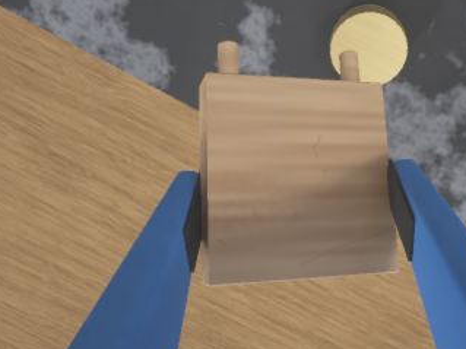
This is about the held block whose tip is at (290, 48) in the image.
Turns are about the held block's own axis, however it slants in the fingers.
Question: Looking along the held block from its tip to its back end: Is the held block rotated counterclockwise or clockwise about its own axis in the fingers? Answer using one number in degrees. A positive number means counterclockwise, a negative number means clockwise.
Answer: 20

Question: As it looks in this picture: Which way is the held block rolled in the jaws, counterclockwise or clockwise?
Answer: Clockwise
